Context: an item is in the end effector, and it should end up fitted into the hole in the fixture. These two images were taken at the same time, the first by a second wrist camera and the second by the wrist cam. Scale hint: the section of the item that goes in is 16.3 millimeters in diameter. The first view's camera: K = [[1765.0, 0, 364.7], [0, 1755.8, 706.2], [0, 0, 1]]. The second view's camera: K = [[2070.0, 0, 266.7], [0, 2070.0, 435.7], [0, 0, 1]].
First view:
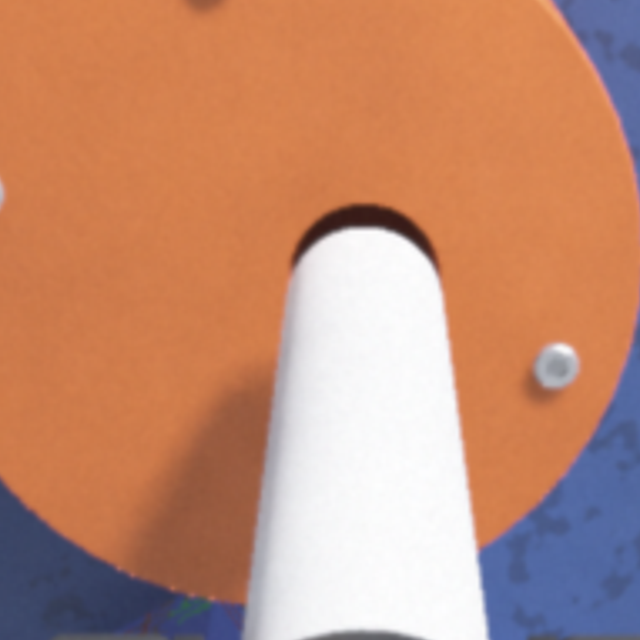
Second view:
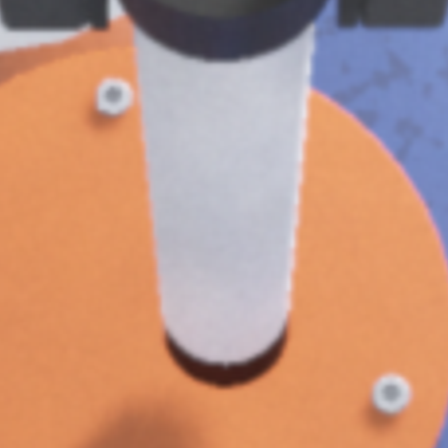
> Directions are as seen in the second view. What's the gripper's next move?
It's lined up and straight, so push it straight in.
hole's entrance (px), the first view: (364, 279)
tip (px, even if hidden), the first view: (363, 303)
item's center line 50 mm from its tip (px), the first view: (364, 485)
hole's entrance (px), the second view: (225, 327)
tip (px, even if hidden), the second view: (224, 303)
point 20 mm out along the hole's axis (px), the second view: (225, 278)
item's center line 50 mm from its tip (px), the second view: (223, 156)
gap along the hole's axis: 0.0095 m
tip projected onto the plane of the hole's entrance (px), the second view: (225, 325)
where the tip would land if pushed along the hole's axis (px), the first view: (363, 278)
